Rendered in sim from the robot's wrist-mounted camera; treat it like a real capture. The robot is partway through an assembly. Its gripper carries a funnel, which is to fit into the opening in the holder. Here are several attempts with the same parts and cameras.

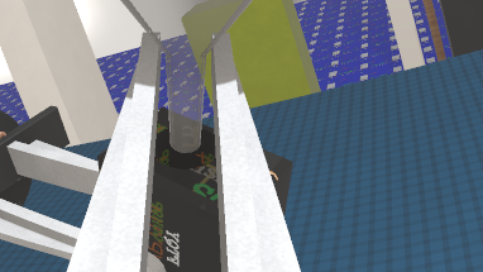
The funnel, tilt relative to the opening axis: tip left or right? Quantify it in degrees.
0 degrees

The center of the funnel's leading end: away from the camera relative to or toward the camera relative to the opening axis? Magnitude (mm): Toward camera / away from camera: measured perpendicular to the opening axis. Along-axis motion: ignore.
0.0 mm

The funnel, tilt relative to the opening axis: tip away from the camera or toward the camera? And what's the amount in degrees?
0 degrees

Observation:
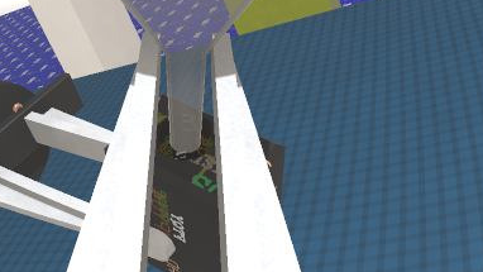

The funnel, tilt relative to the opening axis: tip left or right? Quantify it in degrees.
left, 4 degrees

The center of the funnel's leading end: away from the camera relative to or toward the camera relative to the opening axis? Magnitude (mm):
toward, 10.5 mm

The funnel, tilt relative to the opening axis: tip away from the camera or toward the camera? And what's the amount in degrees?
toward, 8 degrees

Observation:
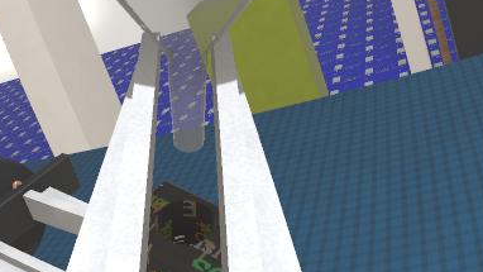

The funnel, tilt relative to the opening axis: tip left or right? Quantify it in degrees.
0 degrees

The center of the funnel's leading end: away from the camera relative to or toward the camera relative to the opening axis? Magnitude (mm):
toward, 1.4 mm

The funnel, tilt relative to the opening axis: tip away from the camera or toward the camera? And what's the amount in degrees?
0 degrees

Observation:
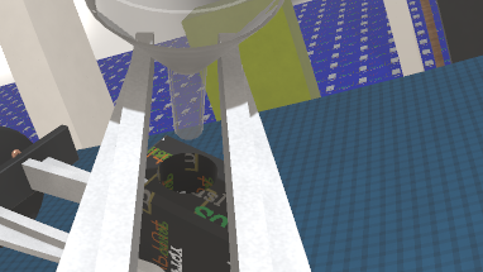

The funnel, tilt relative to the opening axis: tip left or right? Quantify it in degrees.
right, 1 degree

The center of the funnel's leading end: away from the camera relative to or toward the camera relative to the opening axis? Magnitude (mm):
toward, 4.8 mm

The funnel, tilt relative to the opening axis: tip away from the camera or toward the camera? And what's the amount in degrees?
away, 16 degrees

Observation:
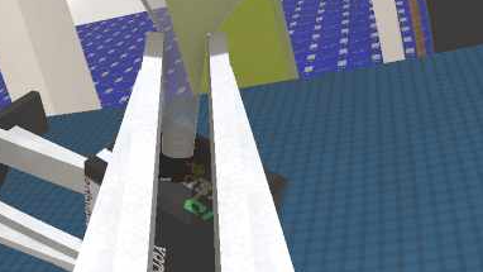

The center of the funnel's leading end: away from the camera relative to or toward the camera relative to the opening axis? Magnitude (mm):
0.0 mm

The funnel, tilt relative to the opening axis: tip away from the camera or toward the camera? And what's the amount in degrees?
toward, 21 degrees
